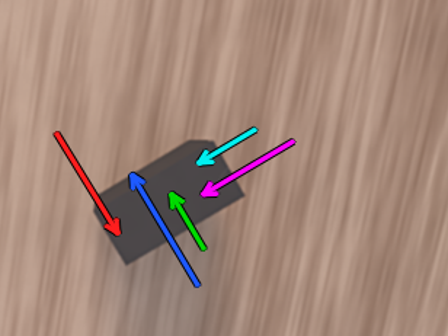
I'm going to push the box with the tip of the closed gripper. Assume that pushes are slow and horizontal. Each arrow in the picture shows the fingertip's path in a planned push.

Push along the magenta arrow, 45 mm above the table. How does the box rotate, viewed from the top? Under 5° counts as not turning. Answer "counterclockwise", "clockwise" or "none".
clockwise
